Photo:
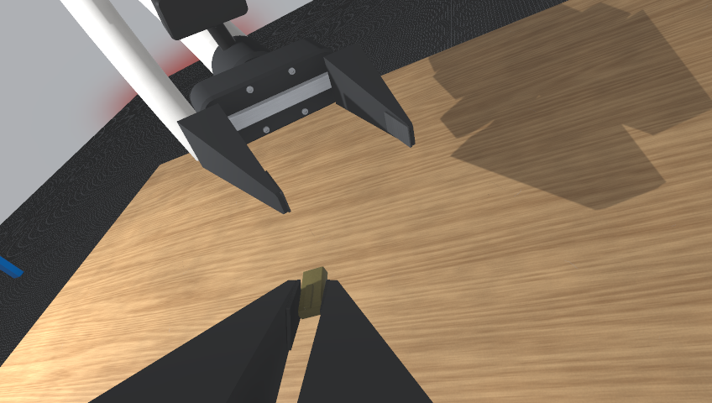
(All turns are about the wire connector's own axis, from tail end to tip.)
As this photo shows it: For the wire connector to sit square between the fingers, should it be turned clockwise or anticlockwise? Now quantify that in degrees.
clockwise, 24°

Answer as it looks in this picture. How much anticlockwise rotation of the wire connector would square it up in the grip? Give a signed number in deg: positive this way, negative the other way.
-24

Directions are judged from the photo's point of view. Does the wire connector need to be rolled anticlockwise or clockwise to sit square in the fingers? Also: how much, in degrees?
clockwise, 24°
